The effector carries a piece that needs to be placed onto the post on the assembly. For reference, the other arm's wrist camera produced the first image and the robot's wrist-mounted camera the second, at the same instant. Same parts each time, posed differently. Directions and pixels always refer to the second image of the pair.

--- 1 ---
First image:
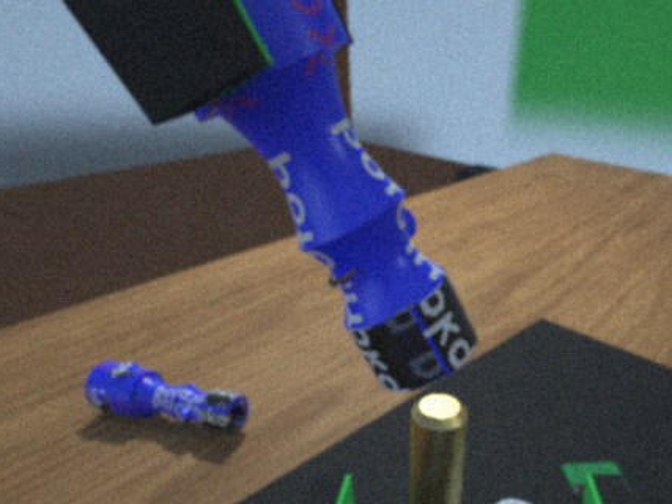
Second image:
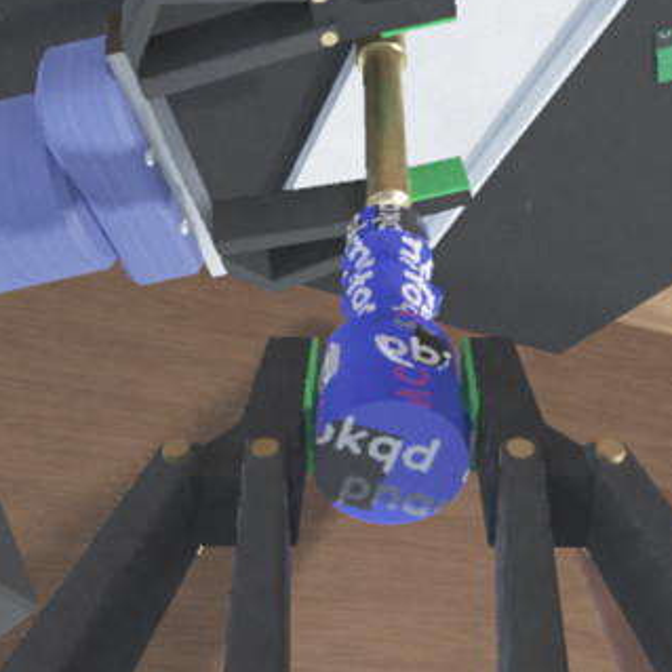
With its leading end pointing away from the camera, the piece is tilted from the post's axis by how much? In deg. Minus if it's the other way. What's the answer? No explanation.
29

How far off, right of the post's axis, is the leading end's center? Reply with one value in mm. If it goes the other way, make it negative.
-0.7

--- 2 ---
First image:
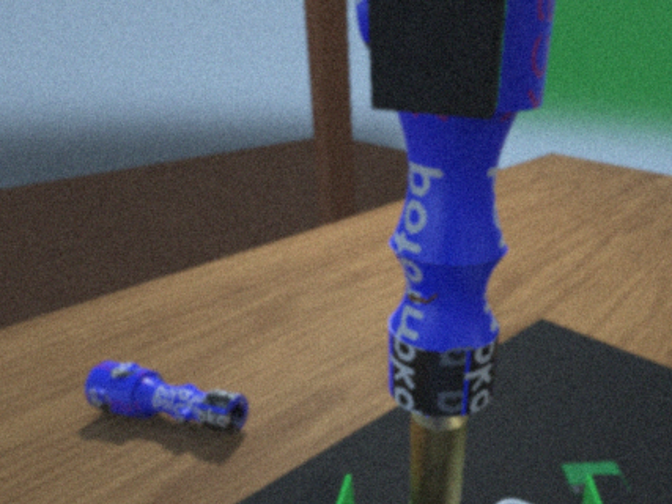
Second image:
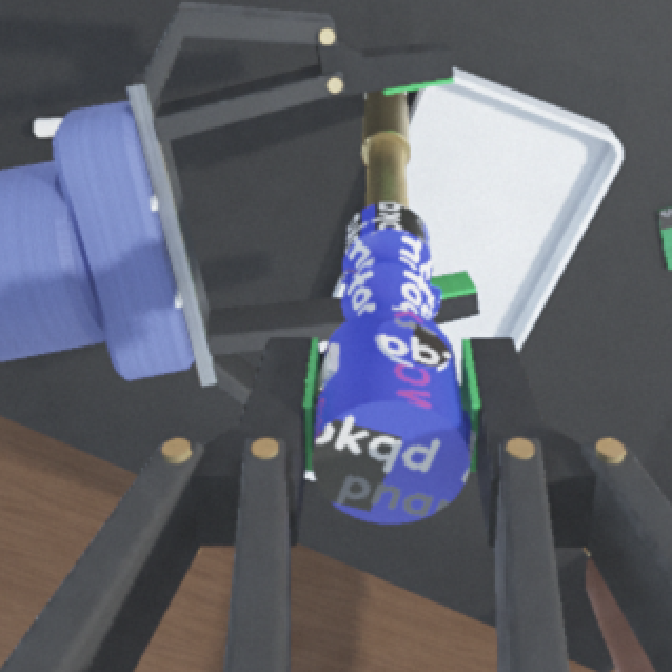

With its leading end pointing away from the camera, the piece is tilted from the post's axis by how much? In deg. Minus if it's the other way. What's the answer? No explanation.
0

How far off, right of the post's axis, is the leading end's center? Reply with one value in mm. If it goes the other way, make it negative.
0.0
